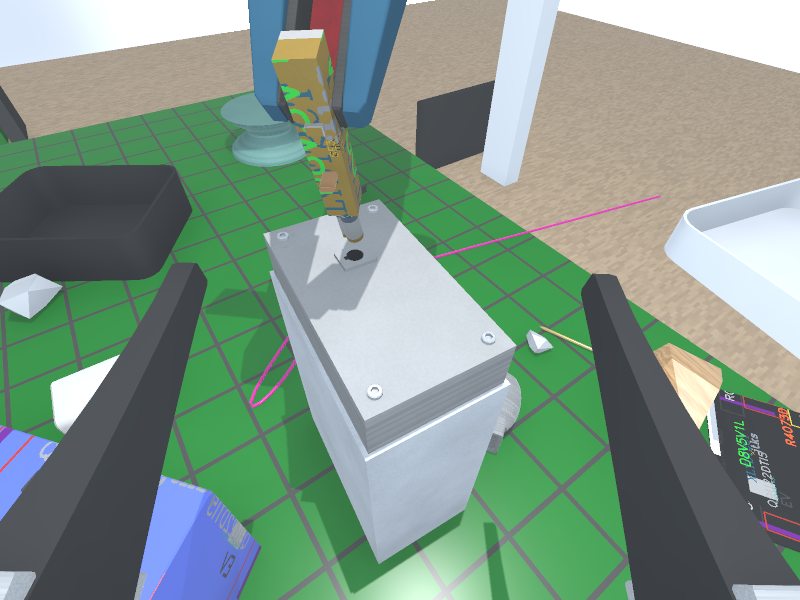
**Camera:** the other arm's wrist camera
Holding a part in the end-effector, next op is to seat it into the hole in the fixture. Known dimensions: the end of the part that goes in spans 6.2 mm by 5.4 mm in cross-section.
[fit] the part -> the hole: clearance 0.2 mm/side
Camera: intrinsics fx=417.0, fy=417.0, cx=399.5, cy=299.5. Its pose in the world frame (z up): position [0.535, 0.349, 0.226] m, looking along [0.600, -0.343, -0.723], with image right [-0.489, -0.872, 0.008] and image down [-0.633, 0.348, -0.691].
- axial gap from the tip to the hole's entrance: 10 mm
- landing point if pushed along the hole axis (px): (357, 260)
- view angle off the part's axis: 38°
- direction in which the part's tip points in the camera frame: [0.08, 0.46, 0.89]
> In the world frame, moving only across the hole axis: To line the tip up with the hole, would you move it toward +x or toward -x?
+x
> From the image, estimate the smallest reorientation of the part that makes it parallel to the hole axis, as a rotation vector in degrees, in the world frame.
[13, 12, 0]
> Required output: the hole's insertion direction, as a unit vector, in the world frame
[0.00, 0.00, -1.00]
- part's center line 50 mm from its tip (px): (311, 89)
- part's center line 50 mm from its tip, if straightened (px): (339, 55)
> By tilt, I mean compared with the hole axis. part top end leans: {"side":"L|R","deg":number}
{"side":"L","deg":7}
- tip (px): (355, 235)
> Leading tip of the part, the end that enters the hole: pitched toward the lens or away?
Away
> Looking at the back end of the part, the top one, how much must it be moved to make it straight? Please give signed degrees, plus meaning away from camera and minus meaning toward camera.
+16°
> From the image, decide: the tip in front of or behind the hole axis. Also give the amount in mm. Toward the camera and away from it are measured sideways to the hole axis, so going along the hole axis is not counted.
in front, 3 mm
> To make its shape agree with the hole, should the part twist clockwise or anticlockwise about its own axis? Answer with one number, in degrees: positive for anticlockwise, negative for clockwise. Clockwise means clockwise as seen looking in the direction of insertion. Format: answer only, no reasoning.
34
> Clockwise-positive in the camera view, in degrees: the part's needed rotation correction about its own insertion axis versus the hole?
-34°
